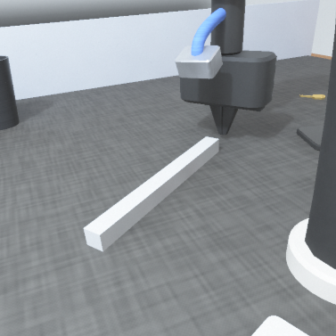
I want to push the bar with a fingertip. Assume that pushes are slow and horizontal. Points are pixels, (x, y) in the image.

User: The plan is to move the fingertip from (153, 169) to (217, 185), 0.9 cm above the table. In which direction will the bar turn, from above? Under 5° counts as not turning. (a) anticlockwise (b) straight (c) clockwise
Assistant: c
